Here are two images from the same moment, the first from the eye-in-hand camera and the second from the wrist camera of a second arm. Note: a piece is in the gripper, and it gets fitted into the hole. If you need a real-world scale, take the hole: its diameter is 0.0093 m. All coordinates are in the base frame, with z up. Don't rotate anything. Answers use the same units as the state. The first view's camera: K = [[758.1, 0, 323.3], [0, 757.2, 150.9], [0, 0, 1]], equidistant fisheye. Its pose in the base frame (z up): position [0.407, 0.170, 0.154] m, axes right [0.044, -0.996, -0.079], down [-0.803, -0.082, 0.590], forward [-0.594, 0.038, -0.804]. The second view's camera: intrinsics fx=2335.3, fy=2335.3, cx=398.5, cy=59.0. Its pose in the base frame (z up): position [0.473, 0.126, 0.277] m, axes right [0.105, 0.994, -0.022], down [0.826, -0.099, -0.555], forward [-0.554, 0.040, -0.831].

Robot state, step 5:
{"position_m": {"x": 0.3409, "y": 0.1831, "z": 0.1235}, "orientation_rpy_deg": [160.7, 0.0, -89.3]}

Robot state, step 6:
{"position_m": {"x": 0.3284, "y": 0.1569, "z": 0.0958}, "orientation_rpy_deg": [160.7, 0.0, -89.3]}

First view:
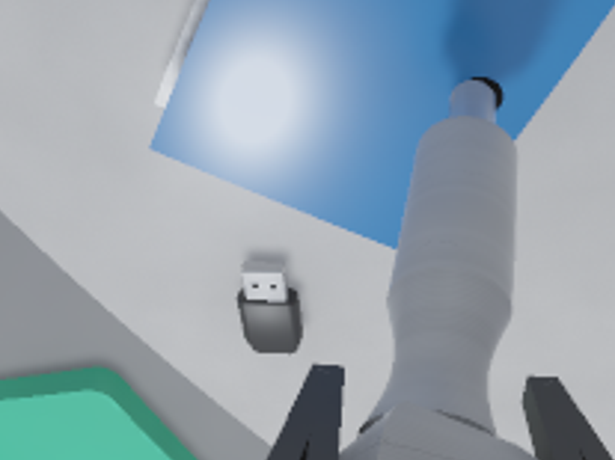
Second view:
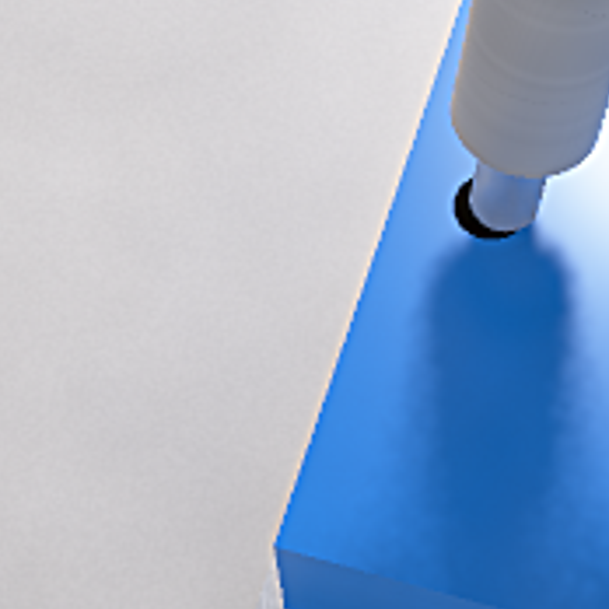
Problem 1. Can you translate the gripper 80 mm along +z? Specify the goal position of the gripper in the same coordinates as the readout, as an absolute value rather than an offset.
{"x": 0.3284, "y": 0.1569, "z": 0.1758}
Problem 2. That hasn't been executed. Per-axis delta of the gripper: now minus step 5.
{"x": -0.0125, "y": -0.0262, "z": -0.0277}
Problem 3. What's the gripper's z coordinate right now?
0.0958
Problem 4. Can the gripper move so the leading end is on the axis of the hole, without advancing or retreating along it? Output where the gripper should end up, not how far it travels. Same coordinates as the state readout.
{"x": 0.3279, "y": 0.1555, "z": 0.0958}
